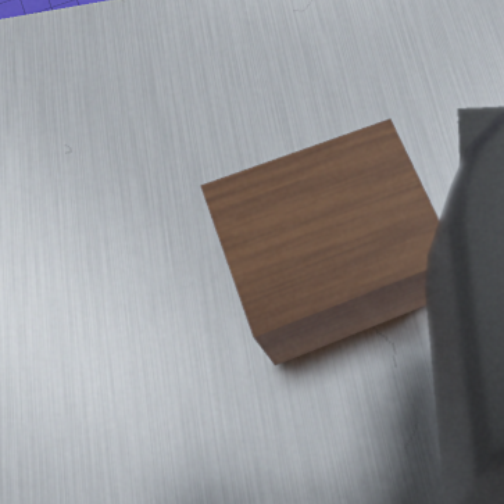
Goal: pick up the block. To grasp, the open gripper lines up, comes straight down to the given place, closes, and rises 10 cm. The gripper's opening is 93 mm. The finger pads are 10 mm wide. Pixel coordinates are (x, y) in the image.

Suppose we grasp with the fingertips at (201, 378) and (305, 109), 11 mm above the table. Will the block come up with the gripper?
No
